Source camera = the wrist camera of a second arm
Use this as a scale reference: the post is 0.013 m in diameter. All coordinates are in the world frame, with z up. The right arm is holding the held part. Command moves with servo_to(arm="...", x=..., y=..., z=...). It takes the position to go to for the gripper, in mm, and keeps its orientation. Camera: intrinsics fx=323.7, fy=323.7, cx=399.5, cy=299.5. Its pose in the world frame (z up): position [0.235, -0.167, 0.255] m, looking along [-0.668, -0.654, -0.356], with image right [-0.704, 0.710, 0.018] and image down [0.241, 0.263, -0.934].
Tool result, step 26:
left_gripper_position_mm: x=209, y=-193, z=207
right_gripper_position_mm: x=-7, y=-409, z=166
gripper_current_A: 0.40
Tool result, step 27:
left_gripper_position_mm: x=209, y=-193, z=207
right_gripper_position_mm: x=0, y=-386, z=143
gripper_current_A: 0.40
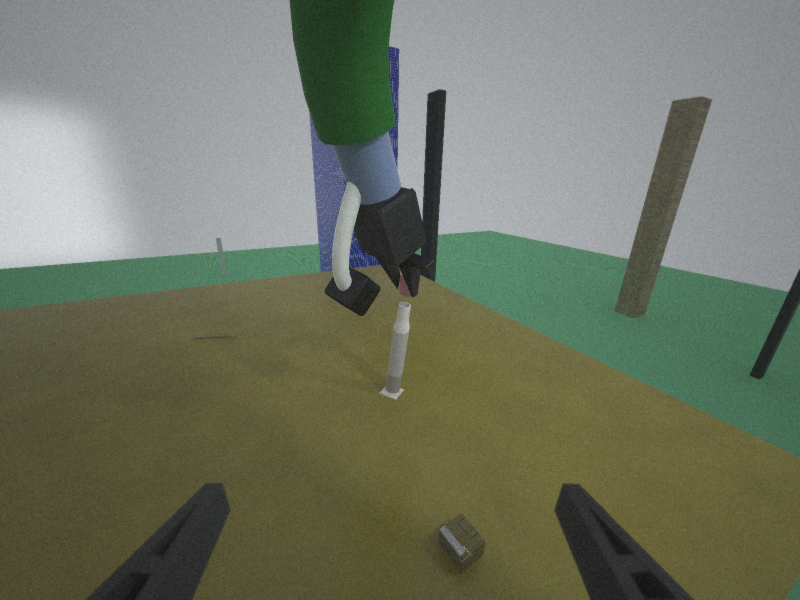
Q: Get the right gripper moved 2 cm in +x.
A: servo_to(arm="right", x=20, y=-386, z=143)
